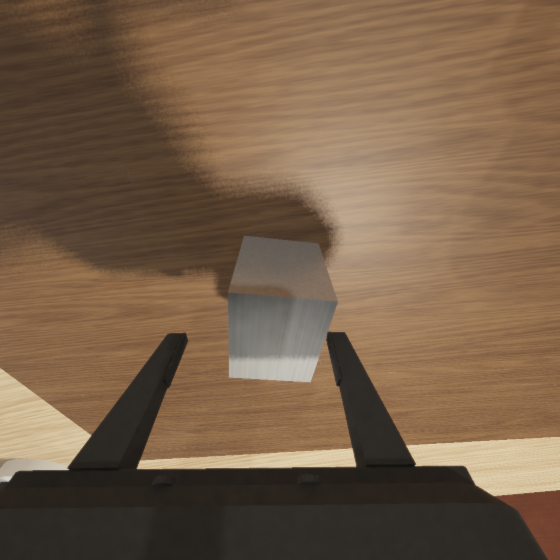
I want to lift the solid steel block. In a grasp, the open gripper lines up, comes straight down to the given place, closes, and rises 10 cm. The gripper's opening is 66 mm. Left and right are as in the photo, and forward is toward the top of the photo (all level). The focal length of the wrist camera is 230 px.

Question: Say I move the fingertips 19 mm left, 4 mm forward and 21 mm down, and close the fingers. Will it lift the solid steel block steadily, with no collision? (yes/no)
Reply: no

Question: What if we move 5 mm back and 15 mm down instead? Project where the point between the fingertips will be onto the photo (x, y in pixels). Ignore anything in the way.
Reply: [259, 320]

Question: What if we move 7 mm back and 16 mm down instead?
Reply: [260, 322]

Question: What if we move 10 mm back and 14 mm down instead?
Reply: [260, 328]
